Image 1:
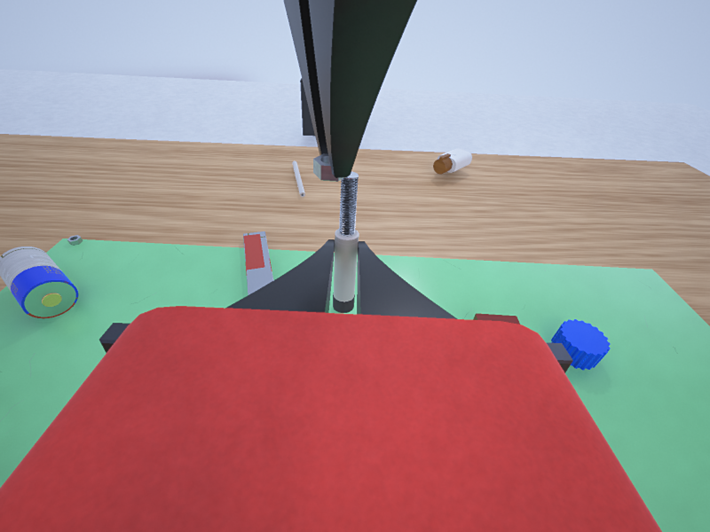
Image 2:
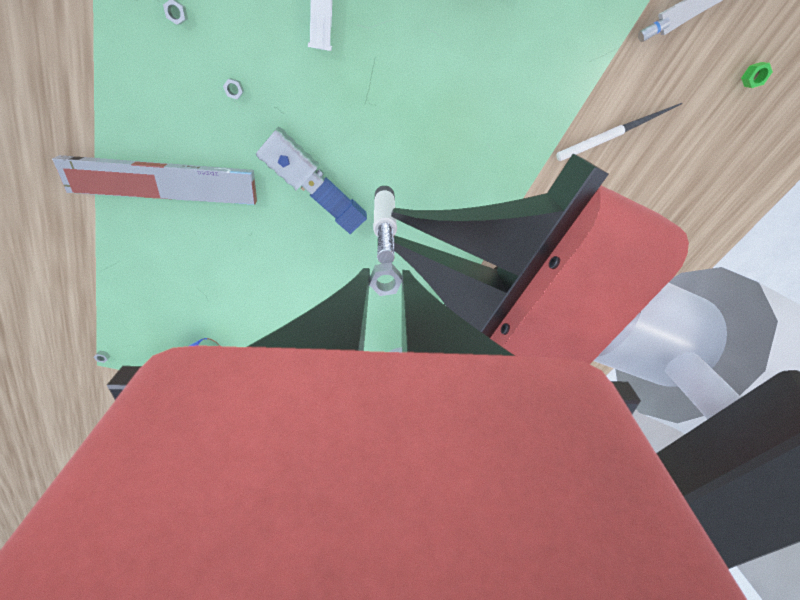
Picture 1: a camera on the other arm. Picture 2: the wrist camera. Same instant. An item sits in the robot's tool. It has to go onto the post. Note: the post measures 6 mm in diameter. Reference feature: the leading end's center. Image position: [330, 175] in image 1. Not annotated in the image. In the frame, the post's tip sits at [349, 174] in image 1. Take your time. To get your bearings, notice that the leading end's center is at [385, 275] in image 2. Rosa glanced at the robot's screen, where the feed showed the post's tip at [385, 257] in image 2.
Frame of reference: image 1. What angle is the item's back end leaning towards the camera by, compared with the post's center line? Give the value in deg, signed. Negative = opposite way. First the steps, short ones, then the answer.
Leading end at [330, 175]
10 mm back along its center line: [331, 144]
If it were straight, that would be at [330, 143]
The difference has a component of 0.4 px towards the camera
At about 1.03 px/mm, that's 0.4 / 1.03 = 0.4 mm
Its back end leans asin(0.4 / 10) = 2° that way, so its leading end points away from the camera
=> 2
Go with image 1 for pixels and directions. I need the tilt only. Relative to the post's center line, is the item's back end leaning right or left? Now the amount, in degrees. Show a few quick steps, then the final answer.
Leading end at [330, 175]
10 mm back along its center line: [331, 144]
If it were straight, that would be at [330, 143]
The difference has a component of 0.4 px right
At about 3.26 px/mm, that's 0.4 / 3.26 = 0.1 mm
Its back end leans asin(0.1 / 10) = 1° that way, so its leading end points left
=> Right, 1 deg
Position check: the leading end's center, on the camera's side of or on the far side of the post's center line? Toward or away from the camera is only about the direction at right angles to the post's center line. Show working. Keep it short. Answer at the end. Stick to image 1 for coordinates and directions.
Image 1: leading end at [330, 175], post at [349, 174]
Image 2: leading end at [385, 275], post at [385, 257]
Let g be the gap along the axis, d the offset away from image 1's camera, and s the offset to the right in image 1
s ≈ -6.3 mm
In image 1 it looks -0.5 mm out along the axis: 0.93 g + 0.37 d + 0.01 s = -0.5
In image 2 it looks -0.4 mm across the axis (right is positive): -0.93 d + 0.36 s = -0.4
Solving: g = 0.3 mm, d = -2.0 mm
=> Camera's side
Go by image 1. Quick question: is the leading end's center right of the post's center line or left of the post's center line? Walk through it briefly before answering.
Leading end at [330, 175], post at [349, 174]
Gap along the axis ≈ 0.4 mm
Pushed straight on, it lands at [330, 176]
Its miss has a component of 19.3 px left
Scale that way ≈ 3.04 px/mm
Offset = 19.3 / 3.04 = 6.3 mm
=> Left
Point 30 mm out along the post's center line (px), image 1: [354, 71]
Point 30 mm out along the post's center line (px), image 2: [387, 311]
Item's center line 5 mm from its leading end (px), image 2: [385, 283]
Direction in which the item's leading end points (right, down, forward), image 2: [-0.08, -0.57, 0.82]
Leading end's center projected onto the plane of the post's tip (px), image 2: [385, 274]
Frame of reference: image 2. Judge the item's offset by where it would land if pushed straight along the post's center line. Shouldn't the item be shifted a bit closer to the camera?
Yes
